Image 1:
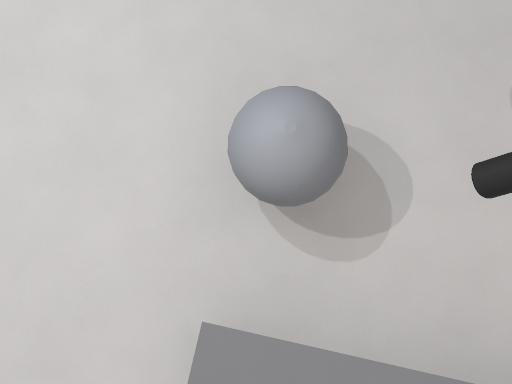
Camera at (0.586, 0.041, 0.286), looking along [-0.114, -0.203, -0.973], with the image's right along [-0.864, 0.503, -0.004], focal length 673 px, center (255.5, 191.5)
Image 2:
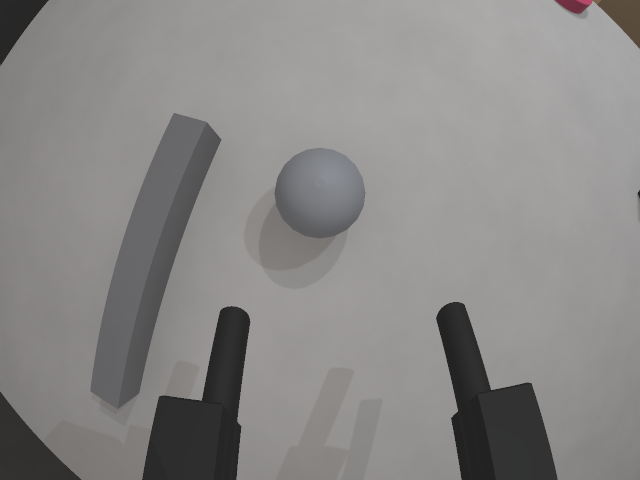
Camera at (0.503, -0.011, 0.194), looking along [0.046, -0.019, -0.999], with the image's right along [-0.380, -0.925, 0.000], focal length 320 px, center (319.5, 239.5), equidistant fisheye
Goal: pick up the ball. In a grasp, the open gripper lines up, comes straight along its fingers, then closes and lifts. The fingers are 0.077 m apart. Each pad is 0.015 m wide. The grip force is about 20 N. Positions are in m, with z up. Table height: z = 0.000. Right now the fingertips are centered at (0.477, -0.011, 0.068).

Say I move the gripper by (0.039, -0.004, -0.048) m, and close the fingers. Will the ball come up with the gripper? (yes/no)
no
